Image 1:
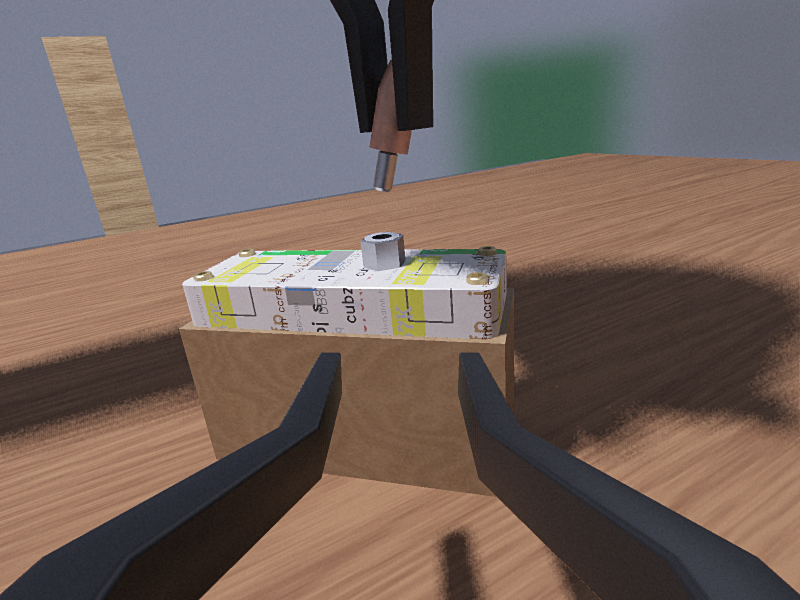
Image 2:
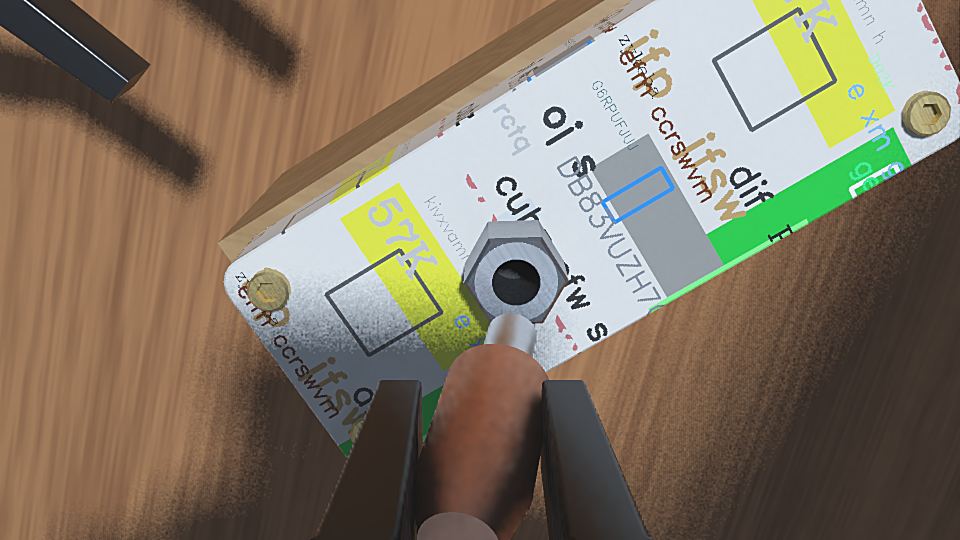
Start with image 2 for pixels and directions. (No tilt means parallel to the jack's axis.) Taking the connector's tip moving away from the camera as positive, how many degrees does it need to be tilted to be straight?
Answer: 11°
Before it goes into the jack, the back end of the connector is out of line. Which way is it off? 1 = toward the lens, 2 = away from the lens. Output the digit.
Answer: 2
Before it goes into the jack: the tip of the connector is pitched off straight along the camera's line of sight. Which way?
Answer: Toward the lens
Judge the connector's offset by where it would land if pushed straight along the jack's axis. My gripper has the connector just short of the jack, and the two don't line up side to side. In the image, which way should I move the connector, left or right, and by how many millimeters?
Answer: Right, 1 mm
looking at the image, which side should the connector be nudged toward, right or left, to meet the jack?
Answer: right
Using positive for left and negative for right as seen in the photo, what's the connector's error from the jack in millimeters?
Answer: +1 mm
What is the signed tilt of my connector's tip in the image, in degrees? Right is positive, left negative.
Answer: 11°
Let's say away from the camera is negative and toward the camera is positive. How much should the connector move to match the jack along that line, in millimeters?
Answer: +1 mm
